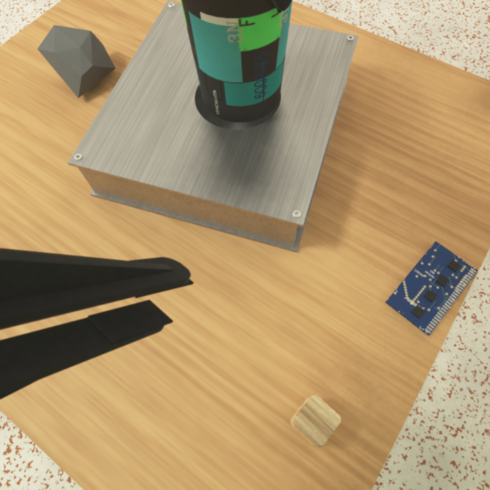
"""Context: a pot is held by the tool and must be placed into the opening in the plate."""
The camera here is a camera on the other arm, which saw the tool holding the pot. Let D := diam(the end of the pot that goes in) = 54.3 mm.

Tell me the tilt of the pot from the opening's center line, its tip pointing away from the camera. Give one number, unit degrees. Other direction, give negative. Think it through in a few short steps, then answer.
Tip at (241, 92)
50 mm back along its center line: (238, 26)
If it were straight, that would be at (237, 25)
The difference has a component of 0.1 px toward the camera
At about 1.15 px/mm, that's 0.1 / 1.15 = 0.1 mm
Its upper end leans asin(0.1 / 50) = 0° that way
So: 0
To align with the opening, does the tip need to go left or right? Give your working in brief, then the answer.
Tip at (241, 92), opening at (237, 95)
Gap along the axis ≈ 2.9 mm
Pushed straight in, it lands at (241, 95)
Its miss has a component of 3.6 px right
Scale that way ≈ 1.42 px/mm
Offset = 3.6 / 1.42 = 2.5 mm
So: Left
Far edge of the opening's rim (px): (236, 65)
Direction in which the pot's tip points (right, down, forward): [0.03, 0.42, 0.91]
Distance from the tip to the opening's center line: 2.5 mm
